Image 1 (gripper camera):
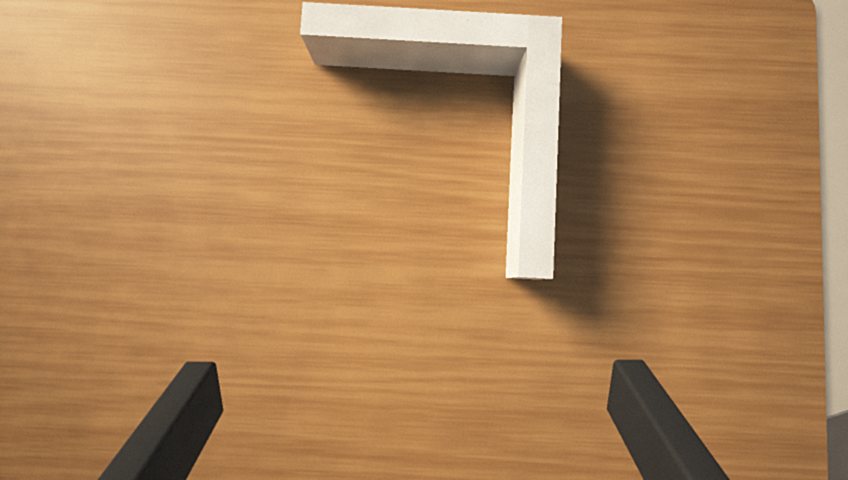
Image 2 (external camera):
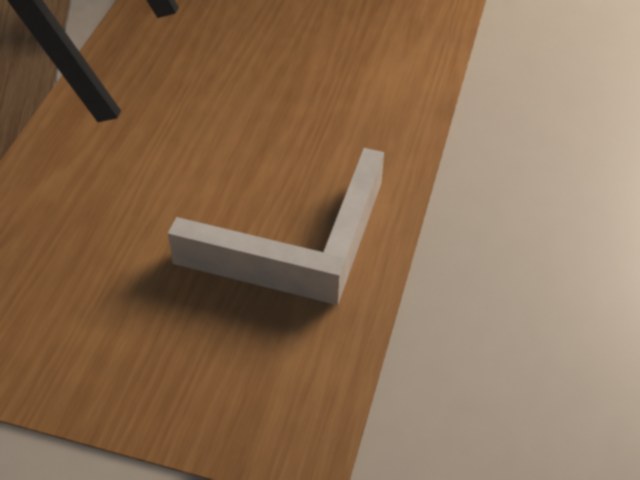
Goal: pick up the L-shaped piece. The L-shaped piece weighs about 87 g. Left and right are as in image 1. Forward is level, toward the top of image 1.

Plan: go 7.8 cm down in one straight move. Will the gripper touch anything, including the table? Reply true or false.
false
